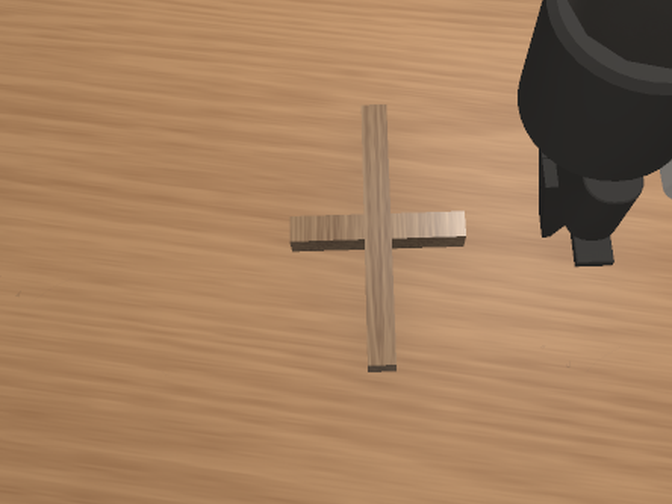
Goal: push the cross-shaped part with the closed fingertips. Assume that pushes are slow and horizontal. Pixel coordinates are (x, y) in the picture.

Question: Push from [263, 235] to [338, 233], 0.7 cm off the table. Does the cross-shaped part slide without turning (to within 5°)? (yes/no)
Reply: yes
